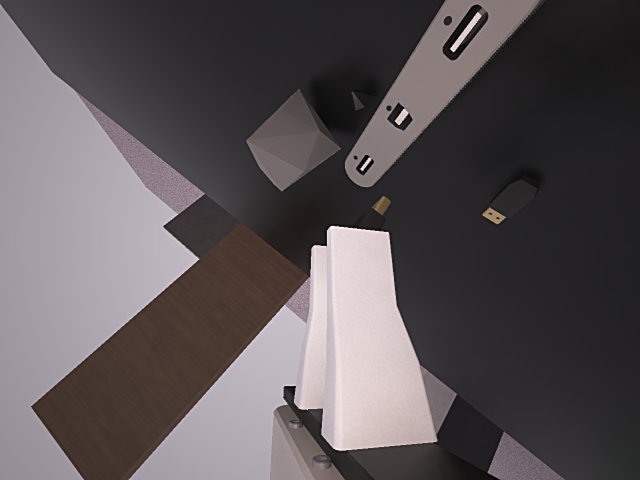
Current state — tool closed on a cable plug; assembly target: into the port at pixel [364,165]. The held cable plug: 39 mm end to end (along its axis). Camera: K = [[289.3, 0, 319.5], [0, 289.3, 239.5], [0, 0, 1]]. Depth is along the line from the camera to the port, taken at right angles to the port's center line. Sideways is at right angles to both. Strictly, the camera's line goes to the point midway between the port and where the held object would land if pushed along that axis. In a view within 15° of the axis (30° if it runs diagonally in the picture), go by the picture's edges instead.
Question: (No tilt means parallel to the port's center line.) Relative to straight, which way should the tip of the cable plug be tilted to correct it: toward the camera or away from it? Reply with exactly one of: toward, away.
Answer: toward

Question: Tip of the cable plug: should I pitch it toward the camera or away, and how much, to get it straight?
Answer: Toward, 9°

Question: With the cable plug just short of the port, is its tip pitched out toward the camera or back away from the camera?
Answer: Back away from the camera

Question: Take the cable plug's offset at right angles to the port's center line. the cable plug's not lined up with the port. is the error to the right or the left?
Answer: to the right

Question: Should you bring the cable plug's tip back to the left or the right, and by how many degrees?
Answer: The right, 4°
